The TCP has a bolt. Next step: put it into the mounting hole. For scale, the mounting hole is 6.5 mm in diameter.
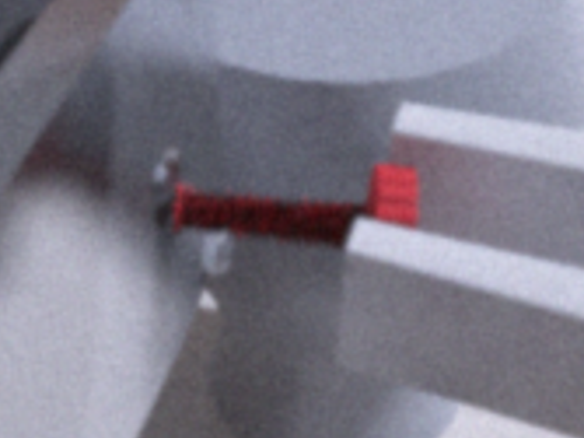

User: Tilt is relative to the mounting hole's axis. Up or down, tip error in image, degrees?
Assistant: Down 6°
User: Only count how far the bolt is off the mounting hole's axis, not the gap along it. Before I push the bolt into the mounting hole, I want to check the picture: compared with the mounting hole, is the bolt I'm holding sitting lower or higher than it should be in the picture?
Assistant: lower
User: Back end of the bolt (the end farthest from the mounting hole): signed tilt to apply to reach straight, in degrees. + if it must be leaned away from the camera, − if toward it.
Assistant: -15°
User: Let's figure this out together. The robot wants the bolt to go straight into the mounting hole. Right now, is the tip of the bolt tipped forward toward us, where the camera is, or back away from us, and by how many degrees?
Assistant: Forward toward us, 15 degrees.
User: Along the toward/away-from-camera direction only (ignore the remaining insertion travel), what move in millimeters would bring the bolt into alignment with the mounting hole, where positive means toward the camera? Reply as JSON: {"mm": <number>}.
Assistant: {"mm": 2}
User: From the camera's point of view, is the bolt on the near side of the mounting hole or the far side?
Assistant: The far side.
